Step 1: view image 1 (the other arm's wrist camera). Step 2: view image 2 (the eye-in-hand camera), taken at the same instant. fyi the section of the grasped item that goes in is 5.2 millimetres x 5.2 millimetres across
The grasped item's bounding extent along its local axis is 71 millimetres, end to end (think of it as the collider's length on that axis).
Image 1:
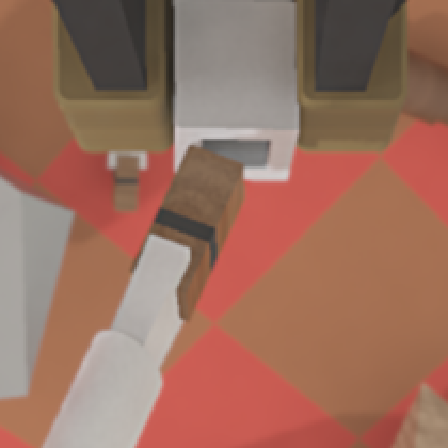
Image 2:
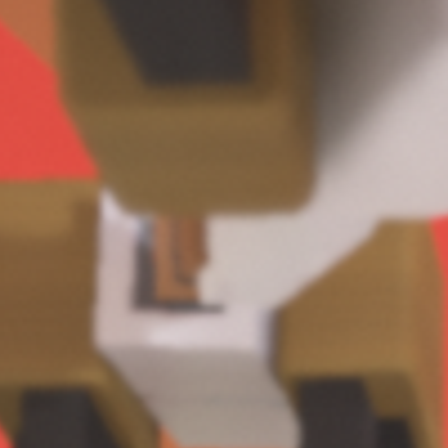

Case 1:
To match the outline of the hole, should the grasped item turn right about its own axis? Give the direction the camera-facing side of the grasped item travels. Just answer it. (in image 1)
Yes

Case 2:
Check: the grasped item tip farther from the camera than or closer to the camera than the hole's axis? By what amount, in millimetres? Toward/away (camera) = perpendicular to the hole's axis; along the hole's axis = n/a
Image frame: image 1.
0.2 mm closer

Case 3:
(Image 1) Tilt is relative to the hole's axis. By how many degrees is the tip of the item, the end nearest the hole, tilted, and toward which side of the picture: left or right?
23.1° to the right

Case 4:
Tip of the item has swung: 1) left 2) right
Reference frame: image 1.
2

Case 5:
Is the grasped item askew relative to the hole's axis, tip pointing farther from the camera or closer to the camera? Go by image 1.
Farther

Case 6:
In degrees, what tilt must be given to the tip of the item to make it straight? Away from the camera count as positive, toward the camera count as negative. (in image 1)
-9.7°

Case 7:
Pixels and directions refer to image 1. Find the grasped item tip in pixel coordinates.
(218, 170)

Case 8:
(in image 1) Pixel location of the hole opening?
(234, 155)

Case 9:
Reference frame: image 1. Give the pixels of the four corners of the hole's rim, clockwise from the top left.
(201, 139), (270, 141), (265, 169), (199, 168)

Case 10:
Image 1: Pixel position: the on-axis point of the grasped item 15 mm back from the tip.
(151, 314)

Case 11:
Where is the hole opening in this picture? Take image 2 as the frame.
(179, 264)

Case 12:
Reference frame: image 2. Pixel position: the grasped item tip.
(195, 258)

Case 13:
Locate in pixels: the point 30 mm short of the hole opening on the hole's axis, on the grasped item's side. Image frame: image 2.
(45, 64)

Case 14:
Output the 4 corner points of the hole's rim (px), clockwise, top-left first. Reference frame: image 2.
(136, 216), (227, 219), (222, 313), (130, 310)

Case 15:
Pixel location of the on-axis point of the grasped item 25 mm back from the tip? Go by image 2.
(277, 178)

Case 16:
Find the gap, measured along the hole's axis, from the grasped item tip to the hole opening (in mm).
1.5

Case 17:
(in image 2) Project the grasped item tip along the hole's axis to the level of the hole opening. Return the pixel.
(201, 266)

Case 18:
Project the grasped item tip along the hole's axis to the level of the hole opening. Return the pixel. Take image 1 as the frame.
(218, 154)
